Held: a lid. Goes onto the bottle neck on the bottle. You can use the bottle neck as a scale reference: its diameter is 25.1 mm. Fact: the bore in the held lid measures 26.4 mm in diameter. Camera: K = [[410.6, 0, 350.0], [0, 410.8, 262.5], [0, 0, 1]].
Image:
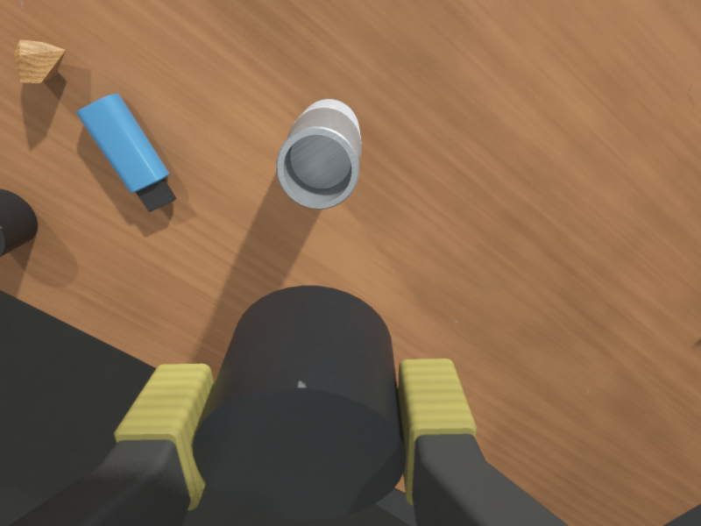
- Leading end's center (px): [313, 350]
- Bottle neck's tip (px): [317, 170]
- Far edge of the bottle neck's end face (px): [310, 207]
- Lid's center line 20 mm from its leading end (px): [302, 441]
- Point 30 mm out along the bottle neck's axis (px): [308, 200]
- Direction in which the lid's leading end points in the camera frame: [0.00, -0.51, 0.86]
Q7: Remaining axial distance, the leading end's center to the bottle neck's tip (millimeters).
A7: Hard to tell when looking along the axis: about 53 to 67 mm. A look from the side would settle it.
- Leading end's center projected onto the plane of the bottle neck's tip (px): [327, 234]
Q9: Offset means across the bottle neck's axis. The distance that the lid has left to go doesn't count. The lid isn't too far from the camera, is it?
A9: Yes, it is.
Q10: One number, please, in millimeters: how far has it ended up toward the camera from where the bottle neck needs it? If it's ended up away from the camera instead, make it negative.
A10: -19.9 mm
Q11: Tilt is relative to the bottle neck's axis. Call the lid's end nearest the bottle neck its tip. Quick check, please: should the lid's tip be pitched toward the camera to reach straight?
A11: No
